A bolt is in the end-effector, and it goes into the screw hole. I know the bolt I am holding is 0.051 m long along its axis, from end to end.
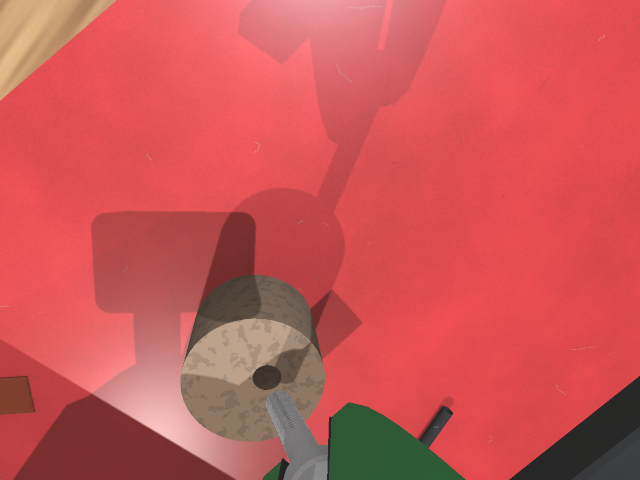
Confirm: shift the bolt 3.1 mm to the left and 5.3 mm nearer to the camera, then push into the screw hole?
Not yet. Tilt the bolt's tail end 9° to the left and 15° further from the camera, pivoting on its tip. Then make that move, and slide it straight in.
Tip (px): x=278, y=402
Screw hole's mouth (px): x=267, y=377
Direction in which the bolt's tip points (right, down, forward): [-0.27, -0.04, 0.96]
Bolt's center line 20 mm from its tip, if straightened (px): x=281, y=450
